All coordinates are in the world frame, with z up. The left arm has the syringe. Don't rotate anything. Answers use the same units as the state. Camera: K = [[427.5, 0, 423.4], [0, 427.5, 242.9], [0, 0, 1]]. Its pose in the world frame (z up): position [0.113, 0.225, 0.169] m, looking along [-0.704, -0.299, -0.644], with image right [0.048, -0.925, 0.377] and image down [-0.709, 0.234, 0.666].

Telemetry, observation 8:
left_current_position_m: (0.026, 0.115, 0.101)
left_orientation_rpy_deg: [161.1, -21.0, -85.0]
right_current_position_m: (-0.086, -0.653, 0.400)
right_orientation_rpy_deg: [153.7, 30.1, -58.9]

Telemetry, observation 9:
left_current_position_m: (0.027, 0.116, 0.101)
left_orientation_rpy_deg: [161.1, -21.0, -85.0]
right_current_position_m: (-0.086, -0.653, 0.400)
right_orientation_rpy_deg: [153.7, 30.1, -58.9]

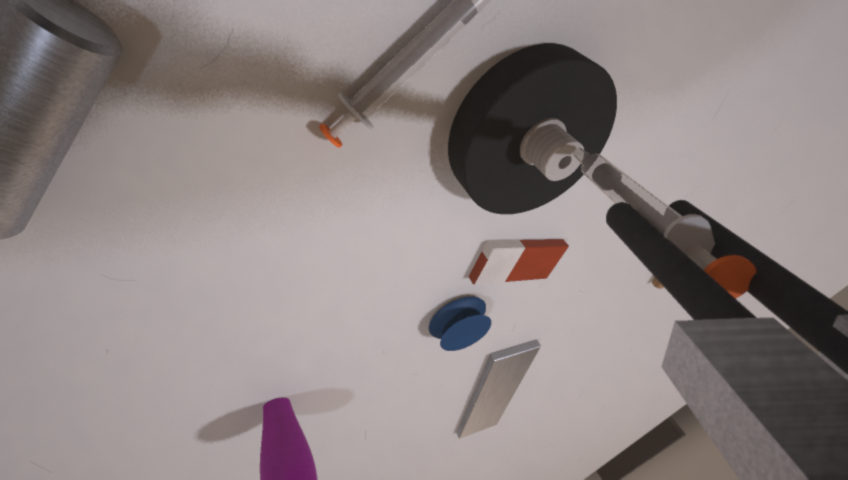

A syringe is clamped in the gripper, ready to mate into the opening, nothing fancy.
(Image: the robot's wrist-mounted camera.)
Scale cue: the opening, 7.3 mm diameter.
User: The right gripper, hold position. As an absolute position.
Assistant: (-0.086, -0.653, 0.400)
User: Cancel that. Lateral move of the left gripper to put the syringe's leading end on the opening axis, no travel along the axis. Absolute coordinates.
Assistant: (0.021, 0.119, 0.101)
